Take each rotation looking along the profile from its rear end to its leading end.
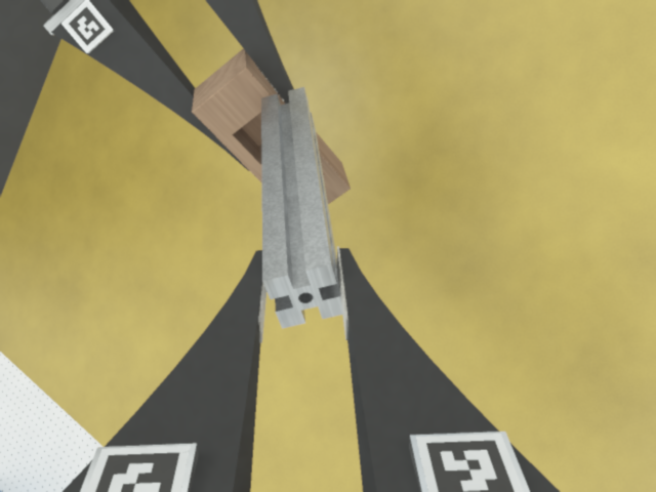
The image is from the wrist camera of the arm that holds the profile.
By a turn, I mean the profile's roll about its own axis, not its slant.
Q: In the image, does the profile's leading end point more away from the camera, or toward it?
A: Away

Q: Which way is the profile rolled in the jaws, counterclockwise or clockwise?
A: Counterclockwise

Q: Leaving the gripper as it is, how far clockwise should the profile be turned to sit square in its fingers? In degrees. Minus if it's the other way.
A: +13
